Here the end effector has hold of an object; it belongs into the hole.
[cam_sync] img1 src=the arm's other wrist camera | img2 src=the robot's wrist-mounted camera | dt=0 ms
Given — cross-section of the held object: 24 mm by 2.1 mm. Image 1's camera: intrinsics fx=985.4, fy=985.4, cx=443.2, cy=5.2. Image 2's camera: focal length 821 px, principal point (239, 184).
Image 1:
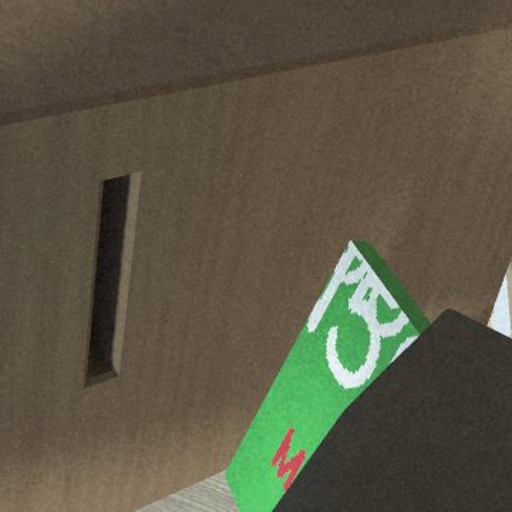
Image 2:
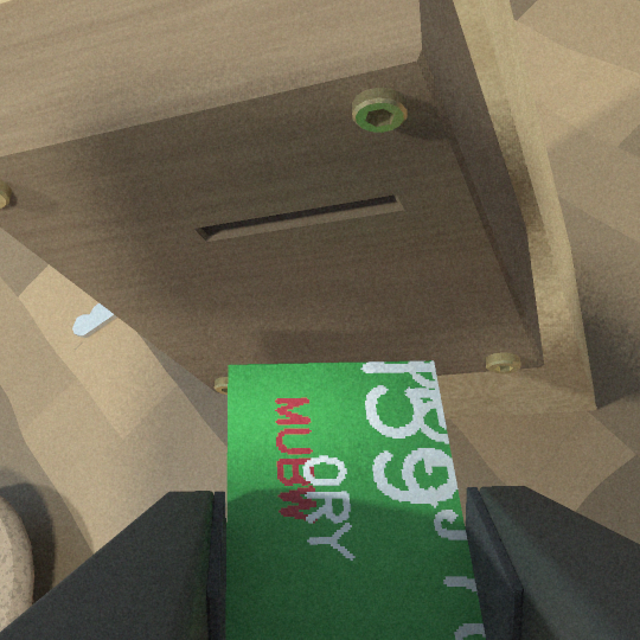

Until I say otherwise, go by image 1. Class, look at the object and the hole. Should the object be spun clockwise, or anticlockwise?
anticlockwise

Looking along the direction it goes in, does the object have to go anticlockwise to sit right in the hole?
Yes

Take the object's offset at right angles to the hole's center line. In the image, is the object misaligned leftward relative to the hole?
No

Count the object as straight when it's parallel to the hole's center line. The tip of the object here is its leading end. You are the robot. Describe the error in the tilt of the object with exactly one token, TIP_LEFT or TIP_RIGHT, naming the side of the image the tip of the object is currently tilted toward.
TIP_RIGHT

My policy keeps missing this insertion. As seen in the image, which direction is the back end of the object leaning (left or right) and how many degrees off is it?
Left, 3 degrees

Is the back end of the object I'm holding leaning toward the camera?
Yes.

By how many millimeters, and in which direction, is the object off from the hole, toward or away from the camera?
3.6 mm away from the camera

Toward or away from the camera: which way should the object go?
Toward the camera
